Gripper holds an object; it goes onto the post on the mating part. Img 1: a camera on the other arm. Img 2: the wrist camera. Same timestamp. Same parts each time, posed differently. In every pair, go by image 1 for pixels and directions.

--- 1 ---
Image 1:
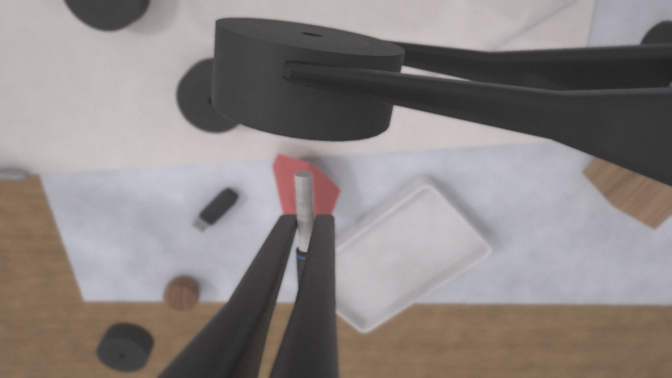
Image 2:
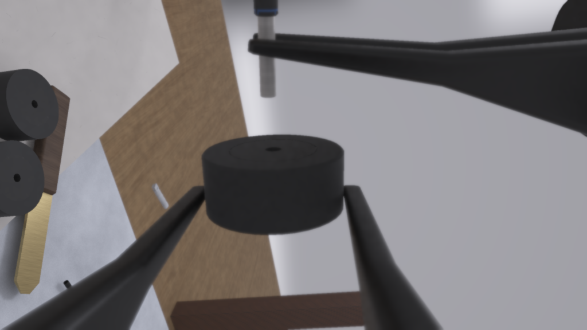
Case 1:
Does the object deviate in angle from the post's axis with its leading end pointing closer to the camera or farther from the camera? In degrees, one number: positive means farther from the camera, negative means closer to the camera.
+3
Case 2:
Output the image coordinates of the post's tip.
[303, 173]
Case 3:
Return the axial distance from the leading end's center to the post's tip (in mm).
19.2 mm

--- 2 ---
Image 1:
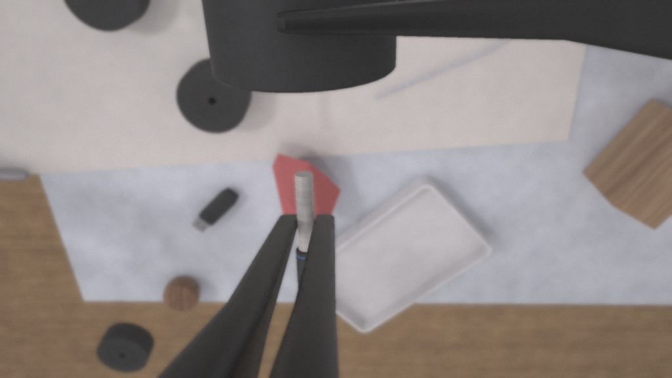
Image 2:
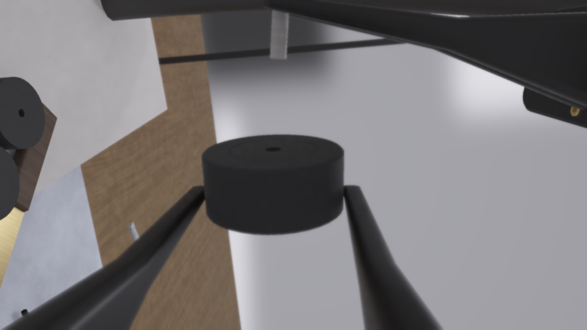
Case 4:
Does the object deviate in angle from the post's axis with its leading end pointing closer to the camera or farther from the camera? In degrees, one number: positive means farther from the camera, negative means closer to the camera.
+5
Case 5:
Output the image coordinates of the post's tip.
[303, 173]
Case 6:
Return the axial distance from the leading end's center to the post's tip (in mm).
30.7 mm

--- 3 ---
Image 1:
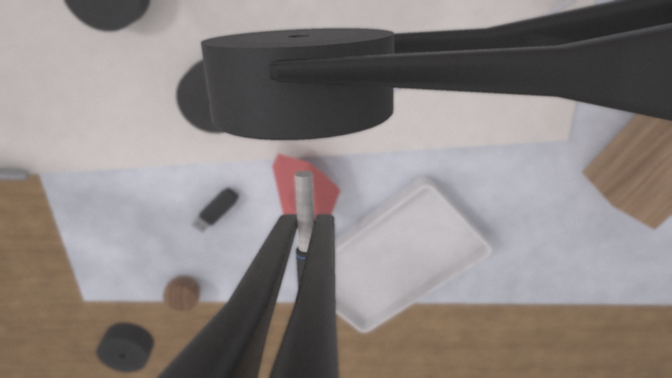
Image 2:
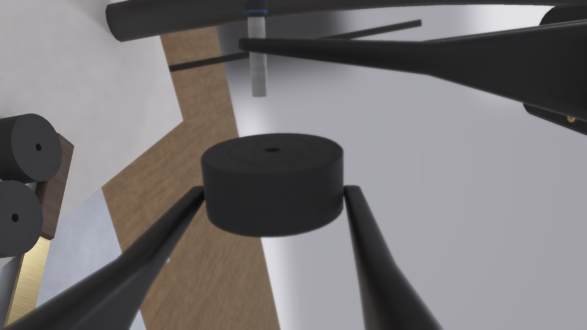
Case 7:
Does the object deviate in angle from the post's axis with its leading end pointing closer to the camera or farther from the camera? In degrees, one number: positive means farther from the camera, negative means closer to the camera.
0
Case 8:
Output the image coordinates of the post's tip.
[303, 173]
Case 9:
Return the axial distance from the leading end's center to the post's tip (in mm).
18.7 mm

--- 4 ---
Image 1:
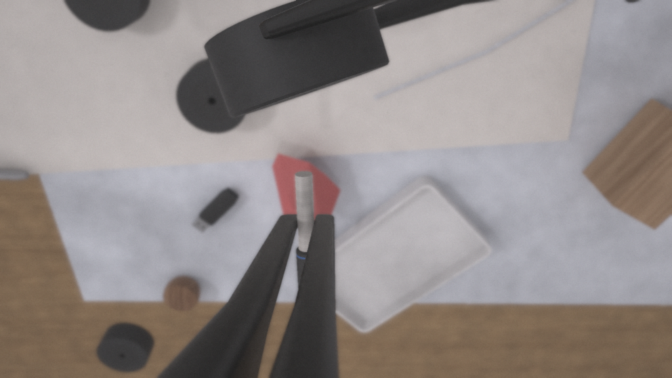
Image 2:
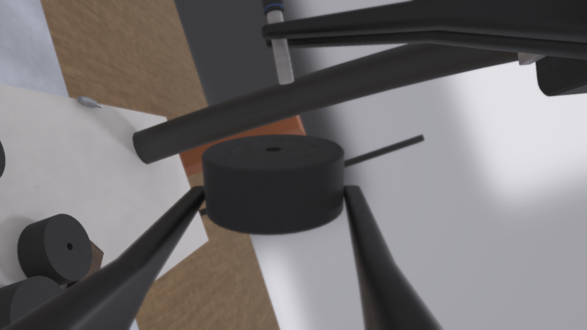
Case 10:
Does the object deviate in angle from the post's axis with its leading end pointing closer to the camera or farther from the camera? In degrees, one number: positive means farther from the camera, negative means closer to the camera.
-12
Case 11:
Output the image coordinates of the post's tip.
[303, 173]
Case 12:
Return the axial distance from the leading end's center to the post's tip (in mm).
22.7 mm

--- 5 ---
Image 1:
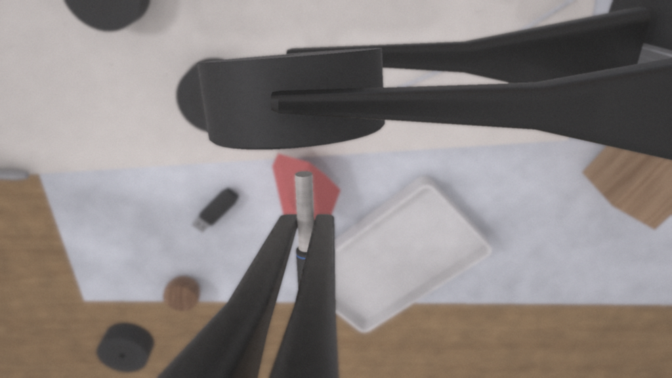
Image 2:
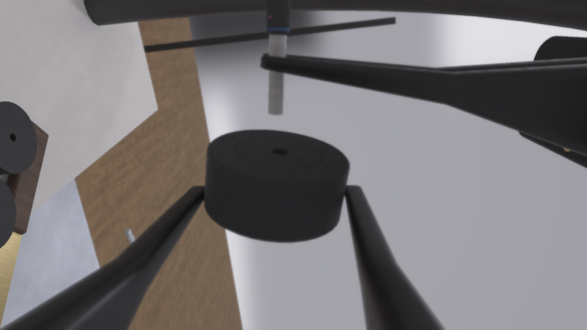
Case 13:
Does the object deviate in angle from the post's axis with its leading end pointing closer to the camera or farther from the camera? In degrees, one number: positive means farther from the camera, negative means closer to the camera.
-5
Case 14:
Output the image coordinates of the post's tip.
[303, 173]
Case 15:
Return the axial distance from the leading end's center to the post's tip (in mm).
13.6 mm
